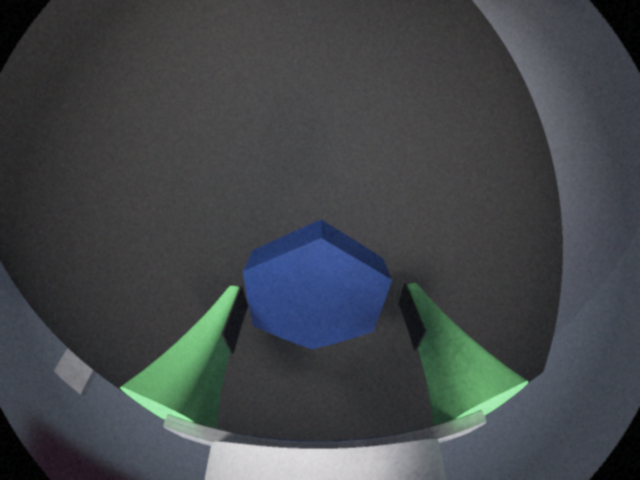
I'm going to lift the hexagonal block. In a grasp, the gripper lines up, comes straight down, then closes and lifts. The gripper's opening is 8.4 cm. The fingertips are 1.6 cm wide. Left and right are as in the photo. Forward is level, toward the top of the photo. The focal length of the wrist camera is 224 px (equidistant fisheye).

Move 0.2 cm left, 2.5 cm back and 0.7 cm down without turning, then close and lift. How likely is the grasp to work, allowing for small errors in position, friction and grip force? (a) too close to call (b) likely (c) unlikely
b
